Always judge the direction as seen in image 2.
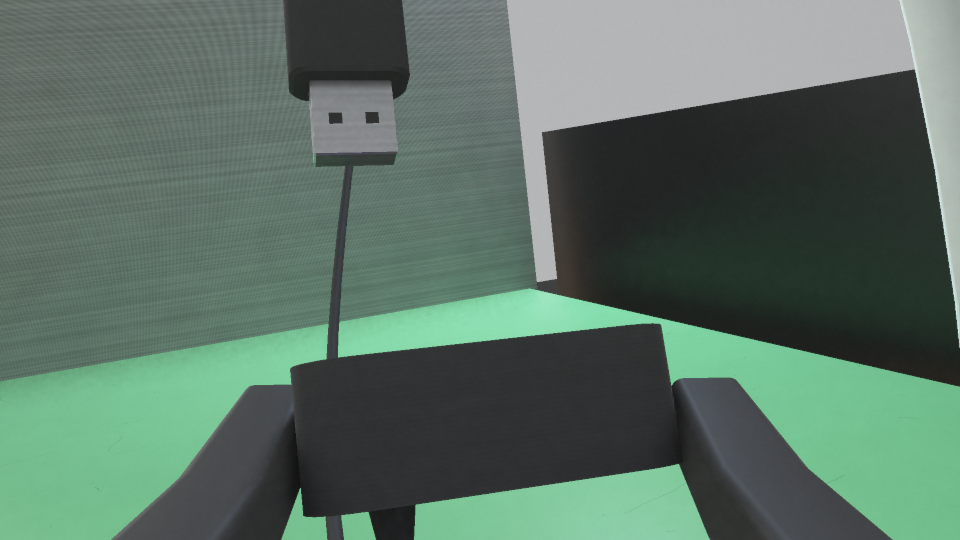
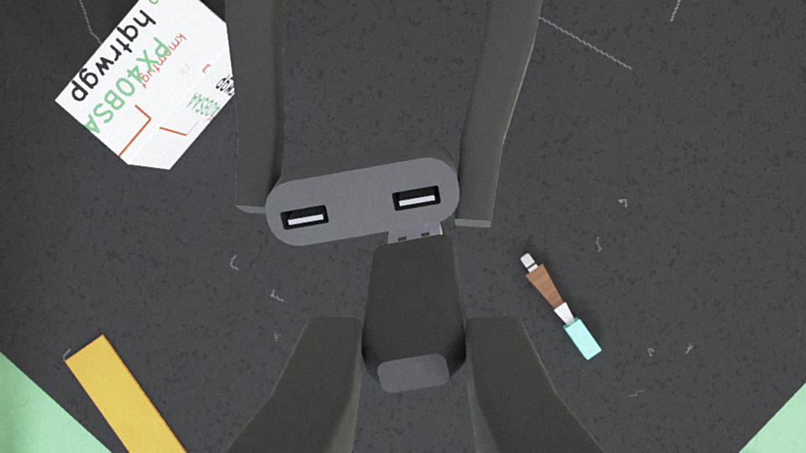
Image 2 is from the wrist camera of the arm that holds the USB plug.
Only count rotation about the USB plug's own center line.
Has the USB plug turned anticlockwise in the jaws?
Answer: Yes
